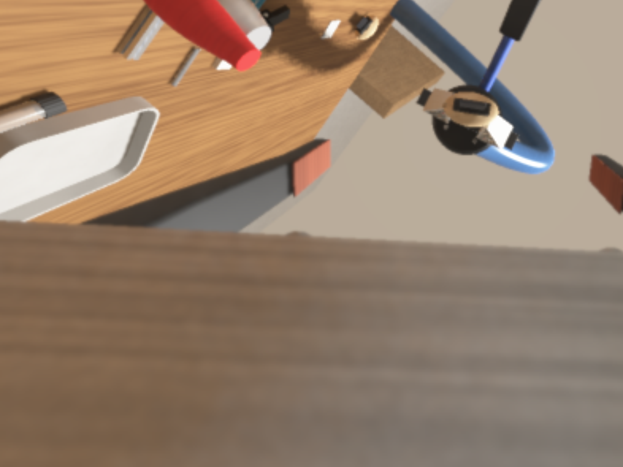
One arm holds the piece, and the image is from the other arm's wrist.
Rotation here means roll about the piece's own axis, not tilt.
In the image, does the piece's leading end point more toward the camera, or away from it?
toward

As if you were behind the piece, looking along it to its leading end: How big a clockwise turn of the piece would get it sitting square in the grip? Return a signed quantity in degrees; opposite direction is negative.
-17.3
